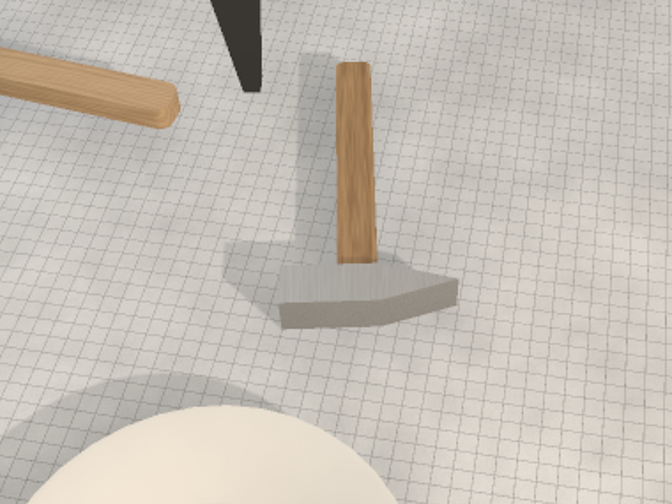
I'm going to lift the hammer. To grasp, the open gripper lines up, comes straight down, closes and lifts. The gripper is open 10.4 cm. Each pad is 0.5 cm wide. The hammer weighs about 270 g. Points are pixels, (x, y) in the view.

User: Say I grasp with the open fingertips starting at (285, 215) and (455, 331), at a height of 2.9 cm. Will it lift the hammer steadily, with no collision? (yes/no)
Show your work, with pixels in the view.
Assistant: Way in: clear.
Between the pads: nothing. They close 0.7 cm short of it.
Answer: no
